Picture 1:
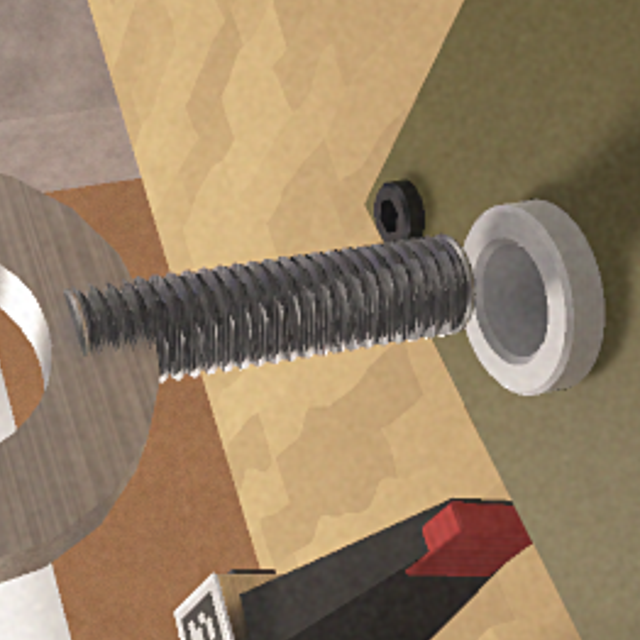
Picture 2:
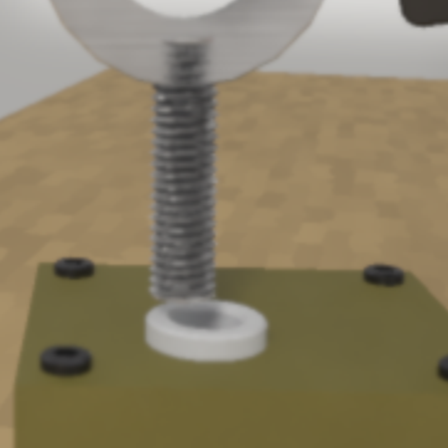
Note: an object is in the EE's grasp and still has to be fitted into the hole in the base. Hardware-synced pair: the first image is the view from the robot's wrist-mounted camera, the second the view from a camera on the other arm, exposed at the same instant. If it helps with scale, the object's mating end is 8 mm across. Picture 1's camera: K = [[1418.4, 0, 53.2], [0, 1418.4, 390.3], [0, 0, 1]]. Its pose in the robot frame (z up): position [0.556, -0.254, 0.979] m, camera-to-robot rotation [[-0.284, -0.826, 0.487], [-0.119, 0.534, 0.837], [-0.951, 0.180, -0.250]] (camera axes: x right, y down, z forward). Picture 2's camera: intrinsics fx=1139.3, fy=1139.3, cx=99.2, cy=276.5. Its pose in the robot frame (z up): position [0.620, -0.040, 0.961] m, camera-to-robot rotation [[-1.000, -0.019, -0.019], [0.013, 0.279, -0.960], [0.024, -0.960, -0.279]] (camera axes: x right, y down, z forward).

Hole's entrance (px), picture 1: (508, 301)
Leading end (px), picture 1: (450, 283)
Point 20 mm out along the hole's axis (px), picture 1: (267, 347)
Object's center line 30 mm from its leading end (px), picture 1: (77, 340)
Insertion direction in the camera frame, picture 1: [0.95, -0.18, 0.25]
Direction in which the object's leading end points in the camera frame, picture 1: [0.96, -0.15, 0.23]
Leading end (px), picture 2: (182, 294)
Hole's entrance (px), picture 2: (206, 317)
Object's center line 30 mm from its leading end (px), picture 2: (185, 41)
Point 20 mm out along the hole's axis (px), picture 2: (215, 154)
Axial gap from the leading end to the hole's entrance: 0.3 cm
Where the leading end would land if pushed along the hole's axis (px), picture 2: (181, 319)
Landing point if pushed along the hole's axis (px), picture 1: (485, 277)

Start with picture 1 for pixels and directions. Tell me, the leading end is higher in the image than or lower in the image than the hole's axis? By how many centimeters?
Higher, 0.2 cm

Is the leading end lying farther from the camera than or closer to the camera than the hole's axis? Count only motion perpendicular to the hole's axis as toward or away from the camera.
Farther

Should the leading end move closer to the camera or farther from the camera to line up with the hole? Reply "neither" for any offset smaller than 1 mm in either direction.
Closer

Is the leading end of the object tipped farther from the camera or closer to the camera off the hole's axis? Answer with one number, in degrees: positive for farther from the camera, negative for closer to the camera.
-1

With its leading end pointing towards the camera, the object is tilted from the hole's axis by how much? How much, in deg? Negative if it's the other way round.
+1

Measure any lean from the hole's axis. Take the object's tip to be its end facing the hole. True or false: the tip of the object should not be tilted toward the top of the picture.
False
